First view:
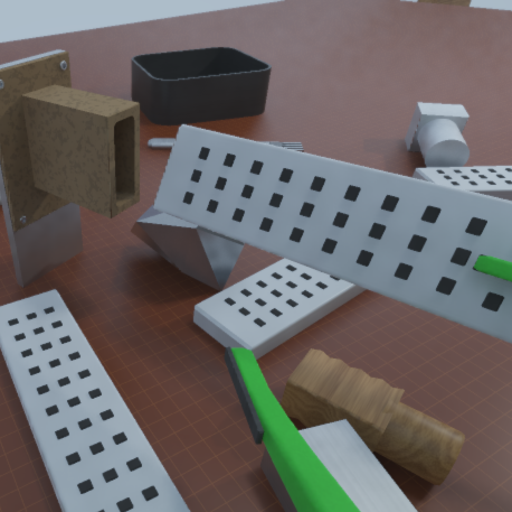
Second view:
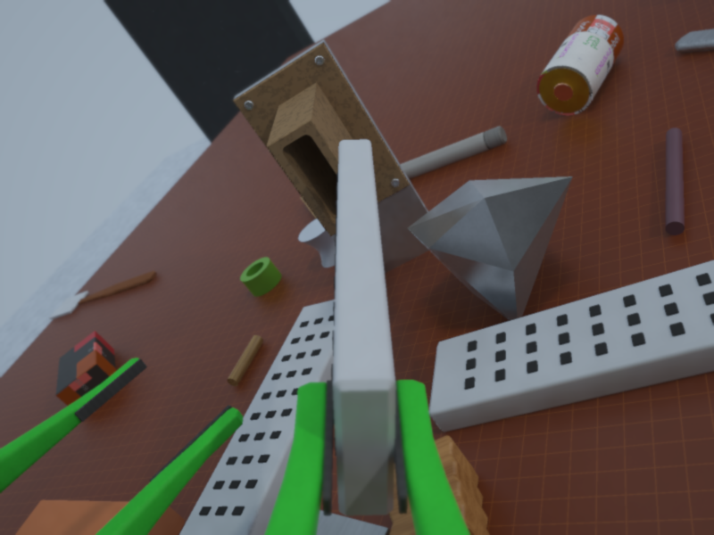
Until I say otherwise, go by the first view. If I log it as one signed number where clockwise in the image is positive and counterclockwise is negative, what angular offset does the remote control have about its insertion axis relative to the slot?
30.1°
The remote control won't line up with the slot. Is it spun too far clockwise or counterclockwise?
It's spun 30.1° too far clockwise.
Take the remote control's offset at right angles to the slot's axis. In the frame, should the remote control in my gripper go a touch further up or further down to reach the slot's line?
down
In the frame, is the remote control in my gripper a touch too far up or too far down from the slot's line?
up
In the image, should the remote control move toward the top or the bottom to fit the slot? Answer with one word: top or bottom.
bottom
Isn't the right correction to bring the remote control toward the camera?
Yes
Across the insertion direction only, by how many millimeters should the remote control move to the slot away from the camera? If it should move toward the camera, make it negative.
-14 mm
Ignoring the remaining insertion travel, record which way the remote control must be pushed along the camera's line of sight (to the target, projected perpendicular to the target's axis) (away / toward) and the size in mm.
Toward, 14 mm
